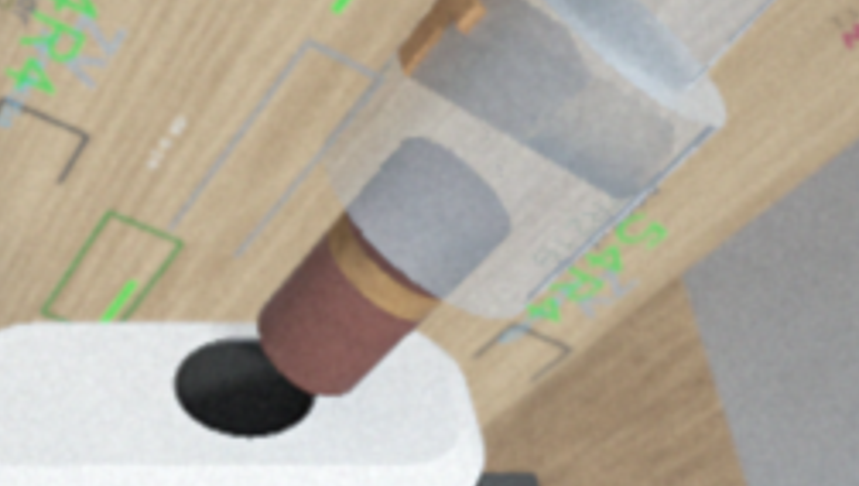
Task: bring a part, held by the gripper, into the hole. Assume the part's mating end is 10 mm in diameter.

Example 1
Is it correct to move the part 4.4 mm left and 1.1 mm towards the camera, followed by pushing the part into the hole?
No. Tilt the part's tail end 29° left and 6° towards the camera, pivoting on its tip. Then make that move, and slide it straight in.
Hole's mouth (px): (245, 385)
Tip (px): (304, 351)
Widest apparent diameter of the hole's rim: 138 px
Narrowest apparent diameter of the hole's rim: 96 px
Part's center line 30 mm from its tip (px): (596, 37)
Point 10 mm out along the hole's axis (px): (257, 290)
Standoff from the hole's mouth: 3.6 mm
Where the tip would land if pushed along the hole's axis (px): (299, 383)
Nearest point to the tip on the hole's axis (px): (249, 353)
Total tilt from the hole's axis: 29°
